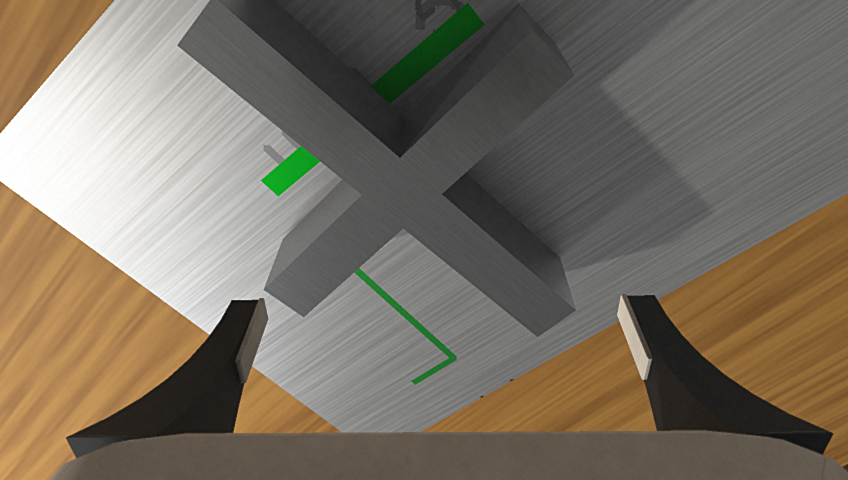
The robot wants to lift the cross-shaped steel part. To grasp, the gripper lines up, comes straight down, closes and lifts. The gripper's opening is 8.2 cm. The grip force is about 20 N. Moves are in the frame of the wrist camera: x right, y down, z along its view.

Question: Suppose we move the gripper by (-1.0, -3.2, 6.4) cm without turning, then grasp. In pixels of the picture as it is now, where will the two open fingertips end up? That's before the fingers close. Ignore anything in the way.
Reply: (284, 193) and (527, 190)

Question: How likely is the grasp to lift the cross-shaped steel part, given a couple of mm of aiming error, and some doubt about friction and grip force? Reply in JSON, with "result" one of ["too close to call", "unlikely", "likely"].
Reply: {"result": "likely"}

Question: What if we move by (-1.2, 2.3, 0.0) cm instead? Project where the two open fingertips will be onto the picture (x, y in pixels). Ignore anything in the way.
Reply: (216, 405) and (568, 402)

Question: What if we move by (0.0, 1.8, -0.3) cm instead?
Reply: (263, 386) and (622, 384)

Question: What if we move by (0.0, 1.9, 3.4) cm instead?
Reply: (296, 361) and (580, 358)
